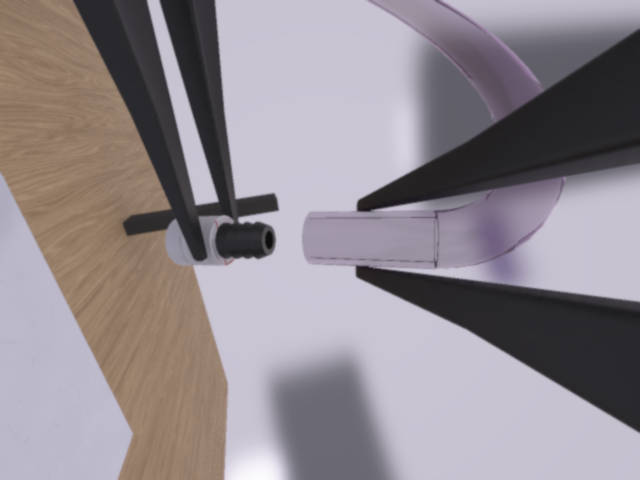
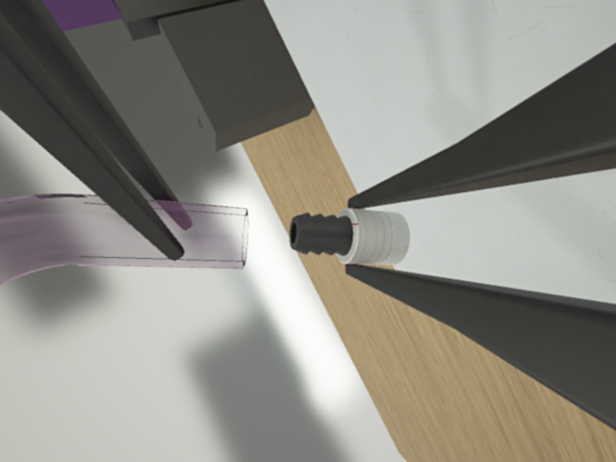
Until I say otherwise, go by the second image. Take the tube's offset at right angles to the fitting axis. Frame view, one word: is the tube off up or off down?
down
